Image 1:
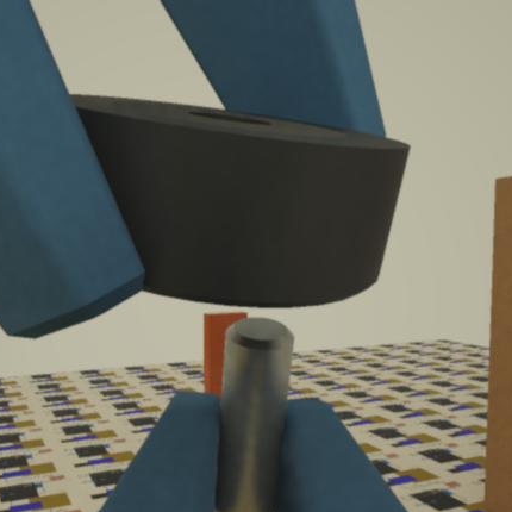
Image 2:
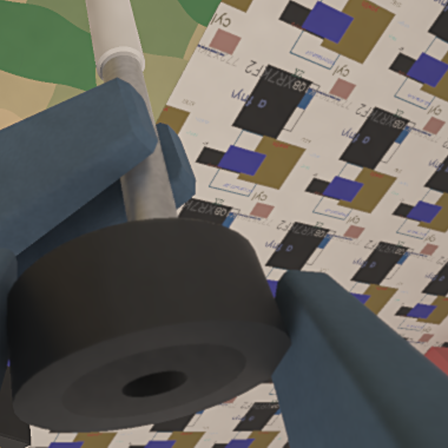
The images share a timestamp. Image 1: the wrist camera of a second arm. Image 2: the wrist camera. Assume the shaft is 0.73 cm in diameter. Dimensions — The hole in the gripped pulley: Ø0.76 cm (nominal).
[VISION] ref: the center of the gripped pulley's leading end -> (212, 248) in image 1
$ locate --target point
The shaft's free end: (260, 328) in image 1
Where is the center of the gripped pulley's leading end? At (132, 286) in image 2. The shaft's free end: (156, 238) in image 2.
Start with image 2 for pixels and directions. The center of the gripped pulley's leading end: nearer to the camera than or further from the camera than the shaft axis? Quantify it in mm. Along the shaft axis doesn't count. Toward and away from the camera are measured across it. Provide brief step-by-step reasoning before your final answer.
Image 2: leading end at (132, 286), shaft at (156, 238)
Image 1: leading end at (212, 248), shaft at (260, 328)
Let g be the gap along the axis, d the offset away from image 2's camera, and s the offset to the right in image 2
s ≈ -4.4 mm
In image 2 it looks 5.3 mm out along the axis: 0.83 g + 0.55 d + 0.02 s = 5.3
In image 1 it looks -5.3 mm across the axis (right is positive): 0.92 d + 0.39 s = -5.3
Solving: g = 9.1 mm, d = -3.9 mm
Answer: nearer, 3.9 mm
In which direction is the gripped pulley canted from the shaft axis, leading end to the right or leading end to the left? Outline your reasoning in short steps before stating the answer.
Leading end at (132, 286)
10 mm back along its center line: (150, 365)
If it were straight, that would be at (144, 364)
The difference has a component of 5.4 px to the right
At about 8.74 px/mm, that's 5.4 / 8.74 = 0.6 mm
Its rear end leans asin(0.6 / 10) = 3° that way, so its leading end points to the left
Answer: left
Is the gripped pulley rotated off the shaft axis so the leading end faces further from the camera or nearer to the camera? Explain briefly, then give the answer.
If it were straight, the gripped pulley would be seen about 61° from end-on
It's seen about 64° from end-on
Its rear end leans 64 - 61 = 3° further from the camera, so its leading end points nearer to the camera
Answer: nearer
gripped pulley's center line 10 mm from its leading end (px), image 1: (226, 143)
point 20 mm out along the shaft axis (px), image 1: (278, 133)
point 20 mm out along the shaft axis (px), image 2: (185, 379)
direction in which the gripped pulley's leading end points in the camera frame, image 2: [-0.18, -0.75, 0.64]
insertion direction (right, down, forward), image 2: [-0.11, -0.73, 0.68]
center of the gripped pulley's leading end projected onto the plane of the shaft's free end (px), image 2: (122, 228)
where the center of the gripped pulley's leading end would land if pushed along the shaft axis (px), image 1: (207, 333)
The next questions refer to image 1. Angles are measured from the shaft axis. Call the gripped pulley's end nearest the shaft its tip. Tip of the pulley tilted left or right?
Left
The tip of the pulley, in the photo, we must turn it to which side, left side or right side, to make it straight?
right
